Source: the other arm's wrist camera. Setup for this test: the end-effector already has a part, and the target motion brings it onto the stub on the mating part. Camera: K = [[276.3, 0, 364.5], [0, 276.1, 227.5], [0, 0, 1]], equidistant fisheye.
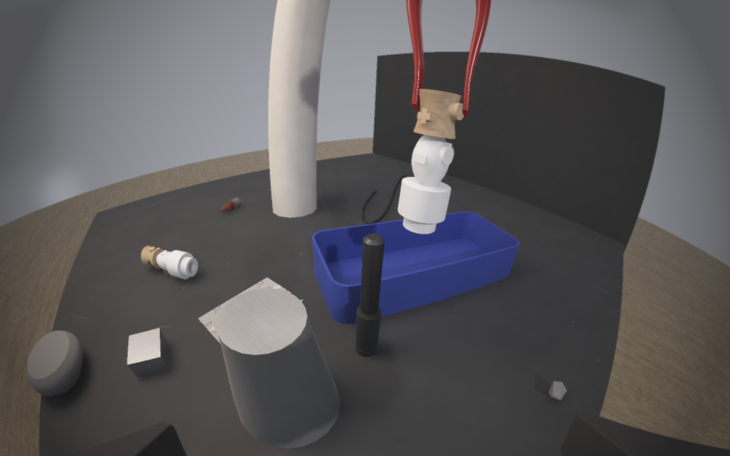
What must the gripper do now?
Swing the part's tail end 3° left, pivoting on its bottom. Move the part 25.7 mm left and 18.0 mm closer to the camera. Then push it straight on.
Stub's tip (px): x=374, y=236
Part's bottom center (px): x=419, y=226
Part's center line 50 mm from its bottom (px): x=432, y=146
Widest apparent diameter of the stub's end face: 15 px
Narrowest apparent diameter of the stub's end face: 7 px
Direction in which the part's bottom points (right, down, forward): [-0.09, 0.90, 0.43]
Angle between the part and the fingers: 11°
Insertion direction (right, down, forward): [-0.04, 0.89, 0.45]
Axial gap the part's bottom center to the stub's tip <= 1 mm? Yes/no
Yes
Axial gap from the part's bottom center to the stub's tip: 0.7 mm
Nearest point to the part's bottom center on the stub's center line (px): x=374, y=235
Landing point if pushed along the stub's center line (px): x=418, y=227
